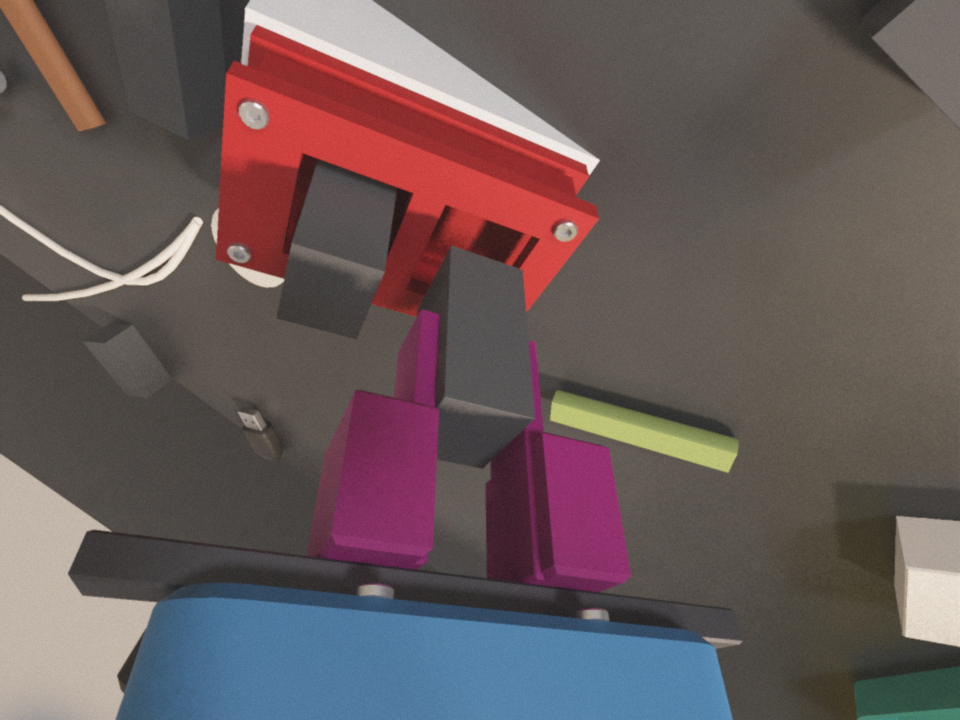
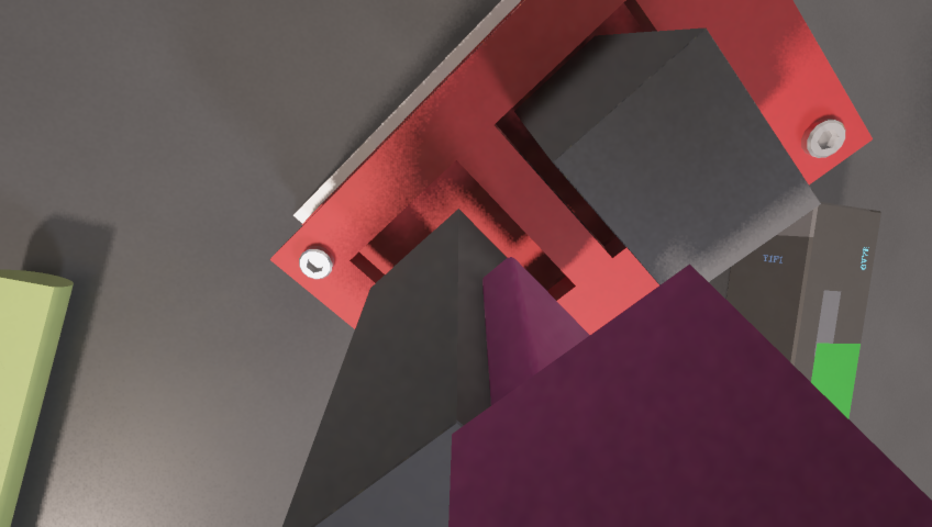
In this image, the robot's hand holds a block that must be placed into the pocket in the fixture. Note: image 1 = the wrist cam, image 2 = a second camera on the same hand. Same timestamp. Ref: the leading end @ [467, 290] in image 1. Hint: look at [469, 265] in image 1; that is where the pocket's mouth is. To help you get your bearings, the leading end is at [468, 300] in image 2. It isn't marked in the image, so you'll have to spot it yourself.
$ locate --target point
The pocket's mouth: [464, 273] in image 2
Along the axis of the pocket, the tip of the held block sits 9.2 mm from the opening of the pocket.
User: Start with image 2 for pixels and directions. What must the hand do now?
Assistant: It's lined up and straight, so push it straight in.
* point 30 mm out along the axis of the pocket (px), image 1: [468, 361]
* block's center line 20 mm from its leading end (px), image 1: [466, 357]
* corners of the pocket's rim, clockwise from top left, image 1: [445, 204], [540, 238], [488, 314], [405, 289]
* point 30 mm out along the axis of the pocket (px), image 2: [464, 397]
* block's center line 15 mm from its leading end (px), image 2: [469, 363]
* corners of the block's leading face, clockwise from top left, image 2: [370, 287], [458, 208], [562, 313], [475, 378]
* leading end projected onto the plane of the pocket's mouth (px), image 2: [467, 273]
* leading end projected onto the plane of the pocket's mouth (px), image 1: [467, 264]
